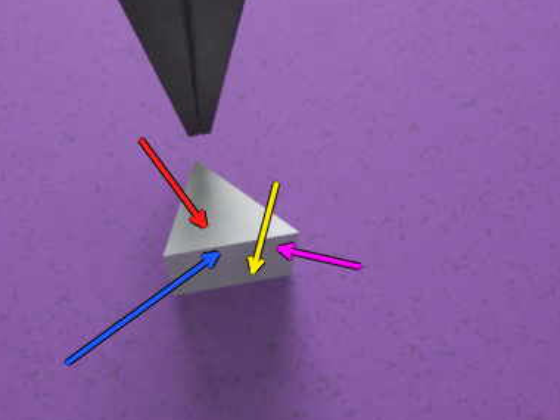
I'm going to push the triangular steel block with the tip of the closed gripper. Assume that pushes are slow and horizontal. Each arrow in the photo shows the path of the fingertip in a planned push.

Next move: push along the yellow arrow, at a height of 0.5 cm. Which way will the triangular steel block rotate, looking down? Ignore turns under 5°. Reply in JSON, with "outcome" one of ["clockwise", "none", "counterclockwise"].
{"outcome": "clockwise"}
